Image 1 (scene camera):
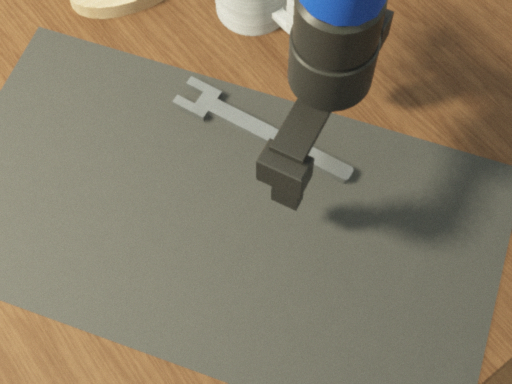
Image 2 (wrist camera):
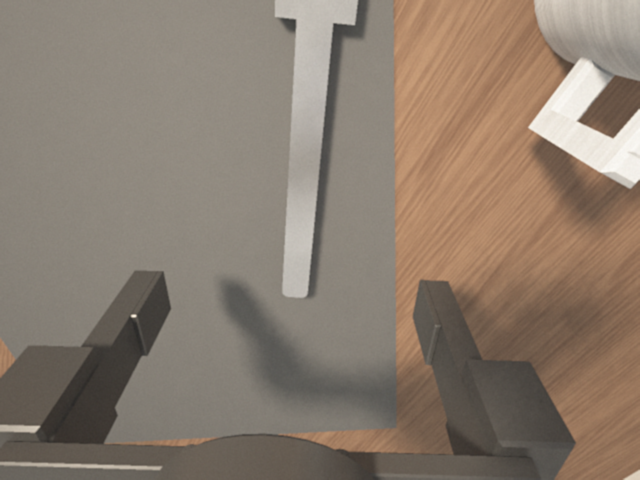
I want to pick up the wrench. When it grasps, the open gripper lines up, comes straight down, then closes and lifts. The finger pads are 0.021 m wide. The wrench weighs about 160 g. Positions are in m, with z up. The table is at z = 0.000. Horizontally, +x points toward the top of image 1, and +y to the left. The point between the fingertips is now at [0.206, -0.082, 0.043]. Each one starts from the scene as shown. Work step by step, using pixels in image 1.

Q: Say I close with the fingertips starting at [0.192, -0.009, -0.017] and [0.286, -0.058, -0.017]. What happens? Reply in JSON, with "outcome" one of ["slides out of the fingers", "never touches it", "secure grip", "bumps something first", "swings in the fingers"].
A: Open fingertips: [229, 187] and [286, 92]
Their height above the table: -0.017 m
Way in: a finger hits the table at [277, 76].
Answer: {"outcome": "bumps something first"}

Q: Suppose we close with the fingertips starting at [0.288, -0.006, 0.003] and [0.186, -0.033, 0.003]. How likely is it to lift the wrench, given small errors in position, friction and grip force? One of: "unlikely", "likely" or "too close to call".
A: Open fingertips: [227, 77] and [258, 183]
Their height above the table: 0.003 m
Way in: clear.
The fingers overlap it by 0.005 m from their tips.
Width at the pads: 0.036 m
Once gripped, the pads press on it head-on.
Weight: about 160 g
Center of mass: [255, 128], 0.017 m horizontally from the middle of where it's gripped
The pads can hold that.
Answer: likely

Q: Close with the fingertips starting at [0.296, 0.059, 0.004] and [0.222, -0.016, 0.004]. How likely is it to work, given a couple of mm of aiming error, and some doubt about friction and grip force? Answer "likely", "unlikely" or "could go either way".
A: Open fingertips: [152, 70] and [237, 144]
Their height above the table: 0.004 m
Way in: clear.
The fingers overlap it by 0.004 m from their tips.
Width at the pads: 0.032 m
Once gripped, the pads press on it head-on.
Weight: about 160 g
Center of mass: [255, 128], 0.052 m horizontally from the middle of where it's gripped
The pads can hold that.
Answer: likely
